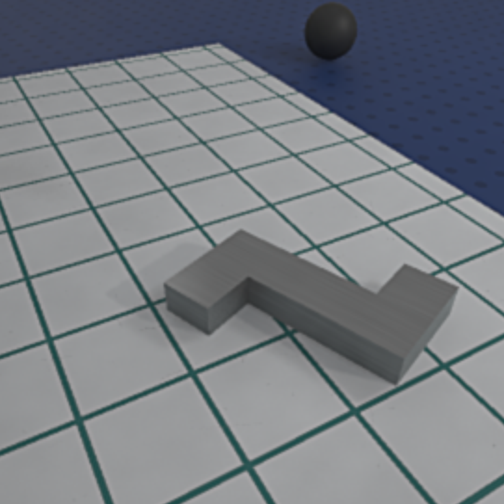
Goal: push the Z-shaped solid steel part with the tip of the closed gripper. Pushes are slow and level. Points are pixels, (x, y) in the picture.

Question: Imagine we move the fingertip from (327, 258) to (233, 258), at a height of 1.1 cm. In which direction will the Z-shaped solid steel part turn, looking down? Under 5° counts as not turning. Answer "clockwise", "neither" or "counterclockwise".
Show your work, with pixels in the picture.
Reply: In the picture, it goes mostly left.
The center of mass is at (309, 298).
The push's line passes above the center of mass.
Pushing left, above the center of mass, turns it counterclockwise.
Answer: counterclockwise
